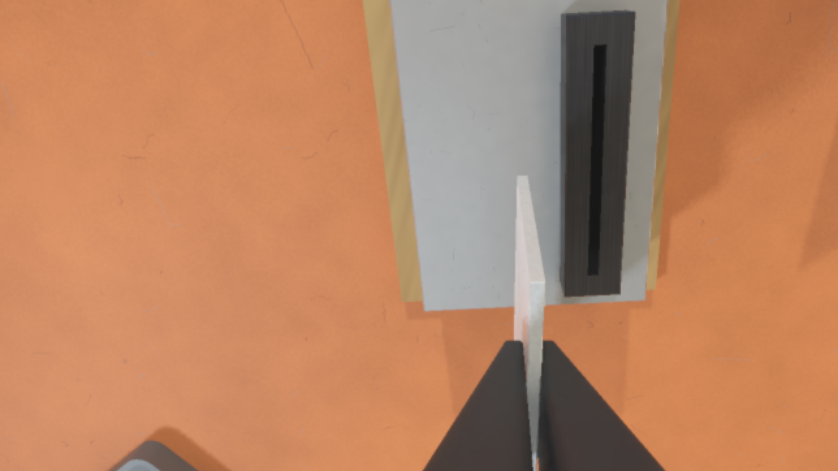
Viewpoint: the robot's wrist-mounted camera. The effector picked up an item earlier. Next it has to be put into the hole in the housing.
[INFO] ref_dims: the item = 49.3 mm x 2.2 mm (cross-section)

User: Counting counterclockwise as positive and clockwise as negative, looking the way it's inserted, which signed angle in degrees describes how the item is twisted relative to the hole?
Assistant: -3°

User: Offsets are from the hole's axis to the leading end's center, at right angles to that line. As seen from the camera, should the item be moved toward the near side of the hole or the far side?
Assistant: near

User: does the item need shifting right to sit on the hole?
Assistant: yes

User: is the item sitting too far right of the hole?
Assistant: no

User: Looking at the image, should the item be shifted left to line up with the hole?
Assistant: No
